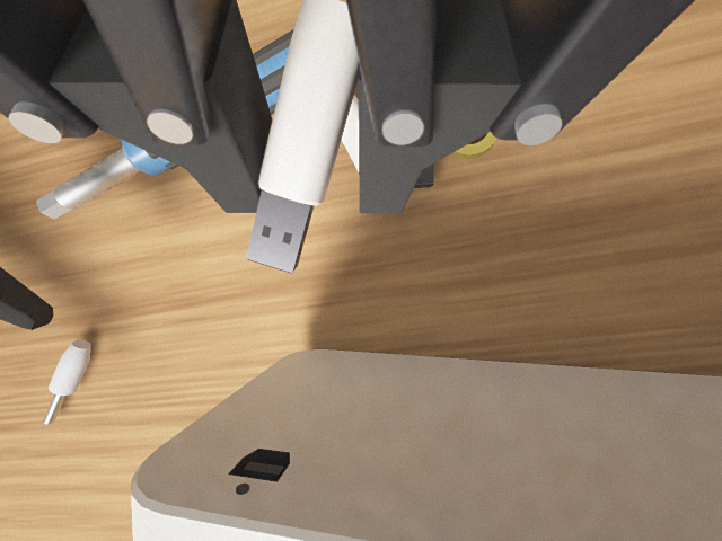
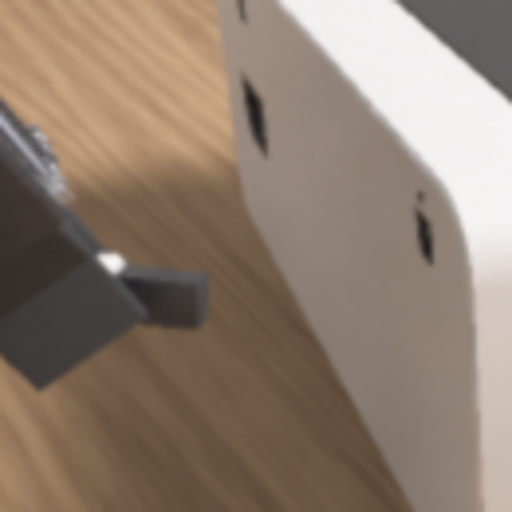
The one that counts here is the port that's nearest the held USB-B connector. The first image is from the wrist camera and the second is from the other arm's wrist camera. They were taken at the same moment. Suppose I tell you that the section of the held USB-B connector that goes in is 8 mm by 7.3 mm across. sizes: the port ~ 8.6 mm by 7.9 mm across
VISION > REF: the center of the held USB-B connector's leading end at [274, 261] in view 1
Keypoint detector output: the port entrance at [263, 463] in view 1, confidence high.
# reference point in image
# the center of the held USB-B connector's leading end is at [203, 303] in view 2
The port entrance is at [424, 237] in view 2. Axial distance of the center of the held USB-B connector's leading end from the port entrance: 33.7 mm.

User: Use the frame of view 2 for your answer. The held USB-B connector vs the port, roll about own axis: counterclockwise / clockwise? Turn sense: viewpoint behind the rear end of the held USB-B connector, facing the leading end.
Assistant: Counterclockwise
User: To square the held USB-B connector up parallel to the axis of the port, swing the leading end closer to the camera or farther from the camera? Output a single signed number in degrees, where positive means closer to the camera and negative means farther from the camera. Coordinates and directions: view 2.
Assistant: -15
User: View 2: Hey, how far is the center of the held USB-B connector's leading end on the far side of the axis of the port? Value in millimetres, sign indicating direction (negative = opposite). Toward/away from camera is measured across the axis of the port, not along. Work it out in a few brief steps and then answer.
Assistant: View 2: leading end at [203, 303], port at [424, 237]
View 1: leading end at [274, 261], port at [263, 463]
Let g be the gap along the axis, d the offset away from view 2's camera, and s the offset downward in view 2
s ≈ 5.1 mm
In view 2 it looks 33.2 mm out along the axis: 0.97 g + 0.24 d = 33.2
In view 1 it looks 2.3 mm across the axis (right is positive): 1.0 d + 0.05 s = 2.3
Solving: g = 33.7 mm, d = 2.0 mm
=> 2.0
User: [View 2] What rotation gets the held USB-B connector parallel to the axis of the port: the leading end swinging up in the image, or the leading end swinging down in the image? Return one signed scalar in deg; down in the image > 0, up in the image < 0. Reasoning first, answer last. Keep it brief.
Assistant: Leading end at [203, 303]
10 mm back along its center line: [131, 295]
If it were straight, that would be at [131, 313]
The difference has a component of 18.4 px up in the image
At about 6.92 px/mm, that's 18.4 / 6.92 = 2.7 mm
Its rear end leans asin(2.7 / 10) = 16° that way, so its leading end points down in the image
=> -16
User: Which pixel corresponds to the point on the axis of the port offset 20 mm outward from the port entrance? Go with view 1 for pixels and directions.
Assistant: [262, 346]
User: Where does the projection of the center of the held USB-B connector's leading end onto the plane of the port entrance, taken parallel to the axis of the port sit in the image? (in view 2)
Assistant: [427, 270]
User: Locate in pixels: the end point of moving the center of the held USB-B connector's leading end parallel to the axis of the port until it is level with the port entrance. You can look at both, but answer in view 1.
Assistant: [276, 445]
